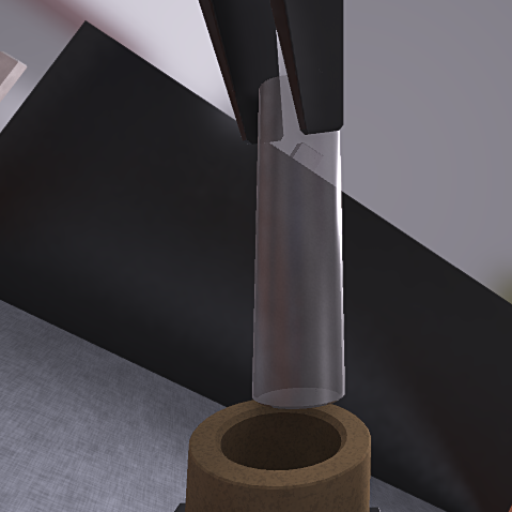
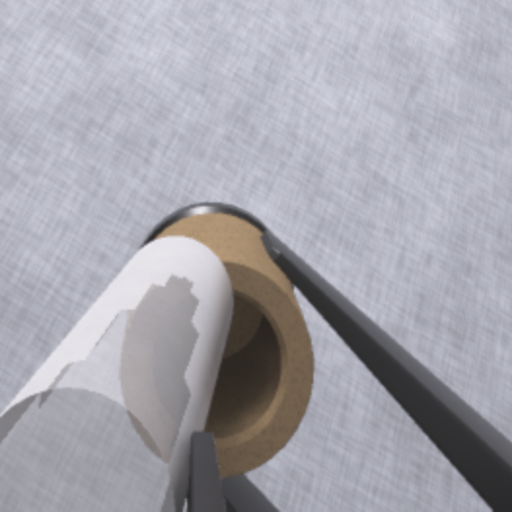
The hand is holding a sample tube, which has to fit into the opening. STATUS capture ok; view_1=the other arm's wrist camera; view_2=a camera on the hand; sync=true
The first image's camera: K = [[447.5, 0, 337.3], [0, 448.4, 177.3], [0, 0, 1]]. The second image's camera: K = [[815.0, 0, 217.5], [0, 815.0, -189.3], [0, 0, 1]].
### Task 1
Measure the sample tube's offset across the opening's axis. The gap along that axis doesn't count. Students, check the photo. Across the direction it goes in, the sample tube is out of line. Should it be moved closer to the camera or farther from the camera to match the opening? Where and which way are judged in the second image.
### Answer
Farther
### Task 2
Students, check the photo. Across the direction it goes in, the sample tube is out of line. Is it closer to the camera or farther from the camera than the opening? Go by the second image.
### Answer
Closer
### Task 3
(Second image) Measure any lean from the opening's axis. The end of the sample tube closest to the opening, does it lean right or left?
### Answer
It leans right.
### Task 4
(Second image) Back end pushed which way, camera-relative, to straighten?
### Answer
Away from the camera.
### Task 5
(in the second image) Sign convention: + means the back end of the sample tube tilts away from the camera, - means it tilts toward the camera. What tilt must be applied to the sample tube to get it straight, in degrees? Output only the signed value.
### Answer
+5
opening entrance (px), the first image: (282, 433)
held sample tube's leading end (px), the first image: (299, 397)
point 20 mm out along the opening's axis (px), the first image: (285, 355)
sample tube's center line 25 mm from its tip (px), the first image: (299, 312)
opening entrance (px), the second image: (217, 366)
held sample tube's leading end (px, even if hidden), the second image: (175, 299)
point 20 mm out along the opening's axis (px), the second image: (221, 406)
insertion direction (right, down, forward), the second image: [-0.04, 0.23, 0.97]
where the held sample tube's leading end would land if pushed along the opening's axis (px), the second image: (175, 296)
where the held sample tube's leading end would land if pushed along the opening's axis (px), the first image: (298, 404)
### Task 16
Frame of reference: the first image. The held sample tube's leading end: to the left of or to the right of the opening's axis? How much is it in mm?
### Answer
4.4 mm right
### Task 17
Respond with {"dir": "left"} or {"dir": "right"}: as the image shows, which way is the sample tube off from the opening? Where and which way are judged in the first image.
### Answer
{"dir": "right"}
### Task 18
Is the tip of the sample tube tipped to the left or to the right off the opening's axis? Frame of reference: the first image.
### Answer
right
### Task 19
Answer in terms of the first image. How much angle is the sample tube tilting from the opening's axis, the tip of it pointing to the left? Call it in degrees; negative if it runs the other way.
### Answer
-2
